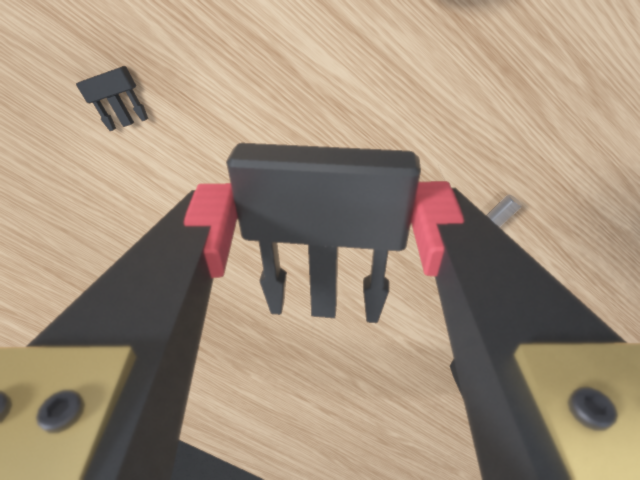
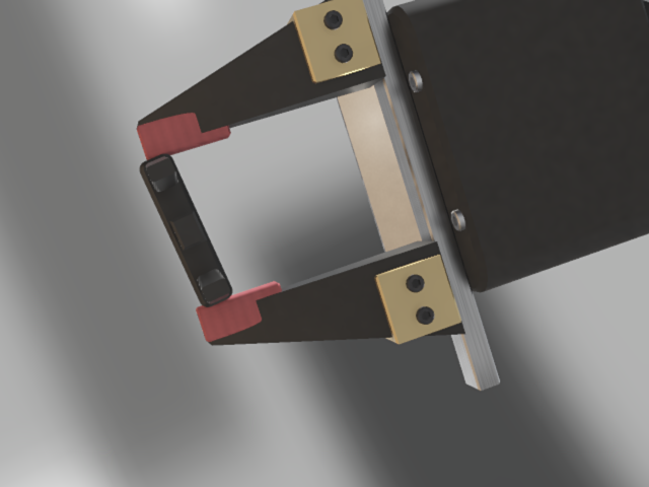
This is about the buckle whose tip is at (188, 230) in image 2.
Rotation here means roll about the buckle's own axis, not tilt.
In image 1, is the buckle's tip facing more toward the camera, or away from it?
away

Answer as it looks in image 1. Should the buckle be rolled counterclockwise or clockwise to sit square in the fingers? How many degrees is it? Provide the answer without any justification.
counterclockwise, 7 degrees
